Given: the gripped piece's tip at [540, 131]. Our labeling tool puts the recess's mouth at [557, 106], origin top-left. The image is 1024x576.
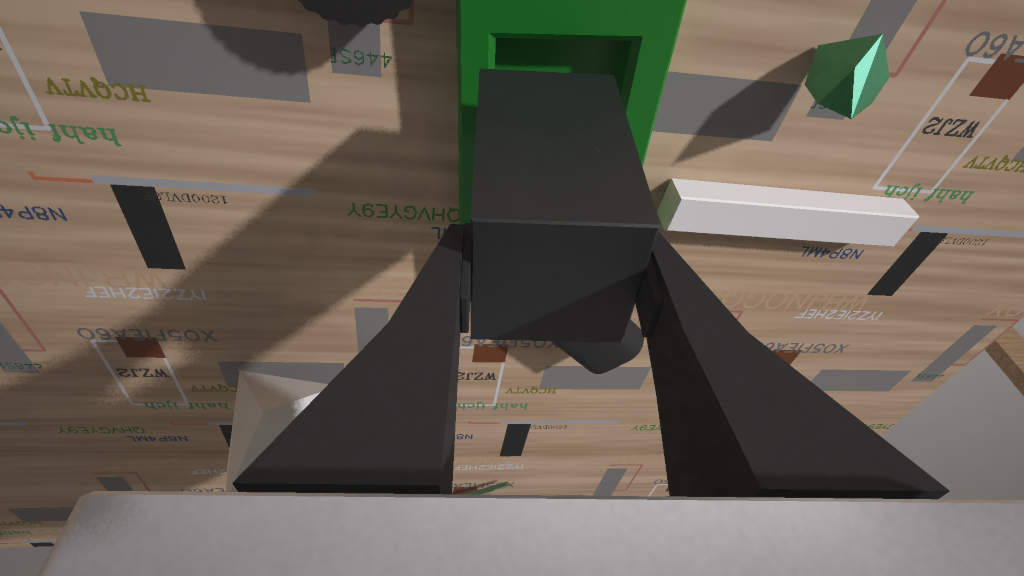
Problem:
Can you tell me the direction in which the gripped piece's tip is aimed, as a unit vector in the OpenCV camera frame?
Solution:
[-0.01, -0.72, 0.69]

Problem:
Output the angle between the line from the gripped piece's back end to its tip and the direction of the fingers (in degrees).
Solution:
0.0

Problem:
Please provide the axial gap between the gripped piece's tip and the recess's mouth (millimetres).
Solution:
13.2

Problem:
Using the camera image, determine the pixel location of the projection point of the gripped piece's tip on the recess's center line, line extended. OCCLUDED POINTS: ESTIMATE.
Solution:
[564, 131]

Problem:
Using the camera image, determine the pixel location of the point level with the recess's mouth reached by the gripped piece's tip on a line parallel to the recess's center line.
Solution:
[535, 106]

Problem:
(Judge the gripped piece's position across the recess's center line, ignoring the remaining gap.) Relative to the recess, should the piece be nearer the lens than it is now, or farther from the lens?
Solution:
Farther

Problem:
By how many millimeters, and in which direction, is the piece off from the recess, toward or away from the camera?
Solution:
2.1 mm toward the camera

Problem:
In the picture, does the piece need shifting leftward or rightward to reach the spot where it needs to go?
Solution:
It needs shifting rightward.

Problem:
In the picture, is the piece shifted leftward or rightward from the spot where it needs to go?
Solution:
It's shifted leftward.

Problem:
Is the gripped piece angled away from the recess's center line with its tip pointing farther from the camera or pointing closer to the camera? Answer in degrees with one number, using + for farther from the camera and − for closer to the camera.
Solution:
1.5

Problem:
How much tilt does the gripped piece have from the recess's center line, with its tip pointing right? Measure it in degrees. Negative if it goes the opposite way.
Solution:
3.8

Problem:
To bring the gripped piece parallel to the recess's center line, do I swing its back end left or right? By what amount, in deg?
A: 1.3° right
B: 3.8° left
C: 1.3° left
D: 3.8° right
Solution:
D

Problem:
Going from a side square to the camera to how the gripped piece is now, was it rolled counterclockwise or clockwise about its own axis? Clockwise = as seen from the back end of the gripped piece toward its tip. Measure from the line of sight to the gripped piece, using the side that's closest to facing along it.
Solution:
Clockwise
